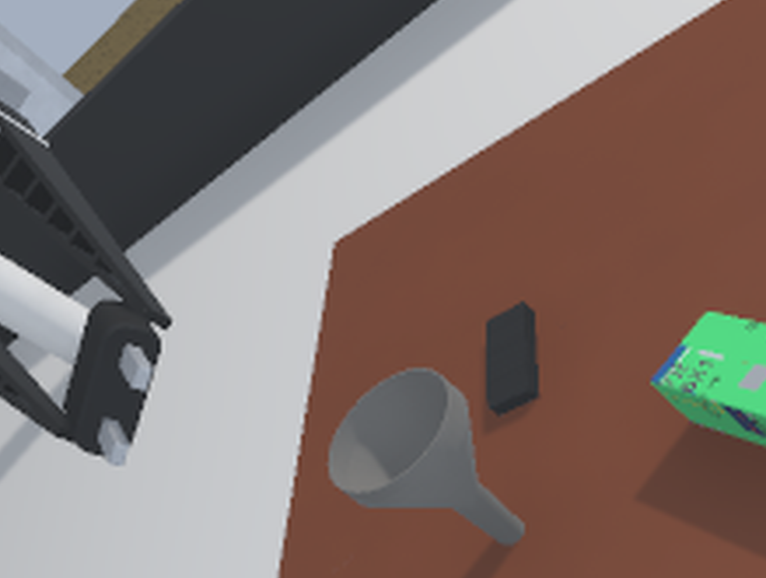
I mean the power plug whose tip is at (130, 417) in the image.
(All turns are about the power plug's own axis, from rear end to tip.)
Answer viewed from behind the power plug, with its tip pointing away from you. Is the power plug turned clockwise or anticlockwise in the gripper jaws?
Clockwise
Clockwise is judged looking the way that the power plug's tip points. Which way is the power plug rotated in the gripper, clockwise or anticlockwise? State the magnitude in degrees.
22° clockwise
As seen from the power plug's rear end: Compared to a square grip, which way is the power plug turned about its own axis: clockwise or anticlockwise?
Clockwise
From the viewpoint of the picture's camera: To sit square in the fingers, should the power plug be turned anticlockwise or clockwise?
Clockwise
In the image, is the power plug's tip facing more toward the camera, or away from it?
Toward
